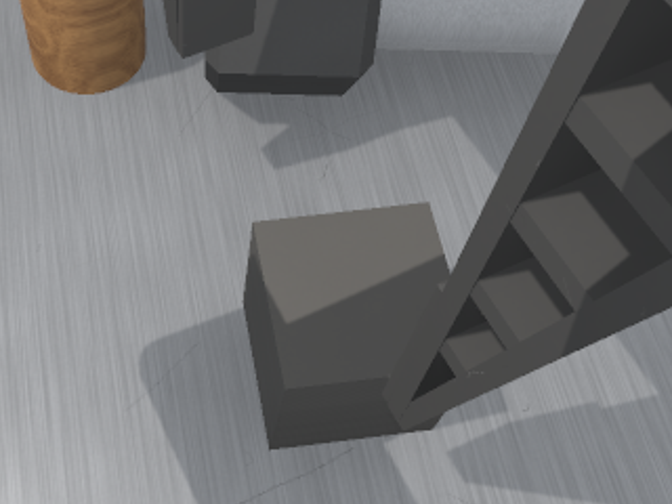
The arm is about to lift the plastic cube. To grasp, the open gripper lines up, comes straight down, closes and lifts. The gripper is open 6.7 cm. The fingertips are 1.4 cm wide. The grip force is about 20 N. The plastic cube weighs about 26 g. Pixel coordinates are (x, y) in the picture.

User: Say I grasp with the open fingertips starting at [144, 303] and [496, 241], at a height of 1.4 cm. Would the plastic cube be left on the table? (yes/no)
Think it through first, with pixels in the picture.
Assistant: Way in: clear.
The fingers overlap it by 1.7 cm from their tips.
Width at the pads: 3.0 cm
Once gripped, the pads press on it head-on.
Weight: about 26 g
Center of mass: [346, 330], 1.3 cm horizontally from the middle of where it's gripped
The pads can hold that.
Answer: no
